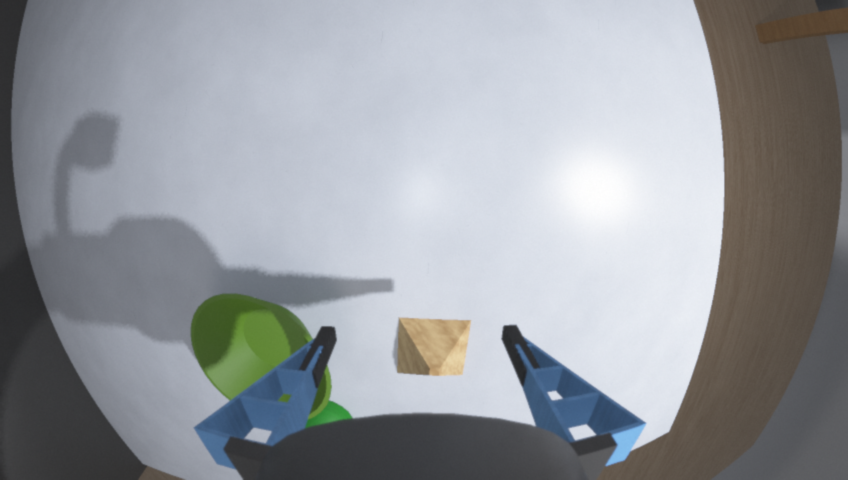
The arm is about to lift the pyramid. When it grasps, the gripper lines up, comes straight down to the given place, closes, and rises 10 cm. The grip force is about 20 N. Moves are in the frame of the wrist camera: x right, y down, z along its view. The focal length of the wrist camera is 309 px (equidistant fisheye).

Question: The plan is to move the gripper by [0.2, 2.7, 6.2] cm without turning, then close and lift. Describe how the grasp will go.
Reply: It slips out of the fingers as they lift.

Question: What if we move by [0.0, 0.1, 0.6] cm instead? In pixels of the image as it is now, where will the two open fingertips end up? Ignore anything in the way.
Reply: [339, 332] and [498, 331]

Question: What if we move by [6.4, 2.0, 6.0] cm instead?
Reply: [458, 336] and [565, 329]

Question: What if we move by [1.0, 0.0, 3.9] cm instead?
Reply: [371, 315] and [502, 312]

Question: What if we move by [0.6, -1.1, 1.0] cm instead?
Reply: [352, 306] and [509, 304]

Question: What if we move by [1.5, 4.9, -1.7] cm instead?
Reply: [366, 441] and [531, 433]

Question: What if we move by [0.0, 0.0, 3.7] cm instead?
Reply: [353, 315] and [486, 314]

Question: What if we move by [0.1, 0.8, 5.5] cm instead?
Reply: [362, 320] and [482, 319]

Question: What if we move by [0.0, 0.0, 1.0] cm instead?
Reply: [341, 327] and [496, 326]
